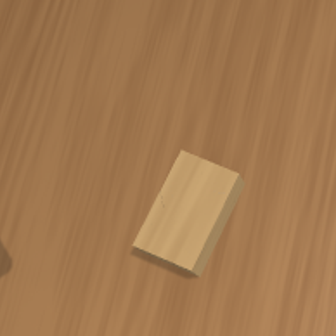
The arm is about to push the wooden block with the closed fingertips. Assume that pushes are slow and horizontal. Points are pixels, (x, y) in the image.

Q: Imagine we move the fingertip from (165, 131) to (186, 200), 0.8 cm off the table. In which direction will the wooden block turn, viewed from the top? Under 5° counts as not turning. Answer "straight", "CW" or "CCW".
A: CW
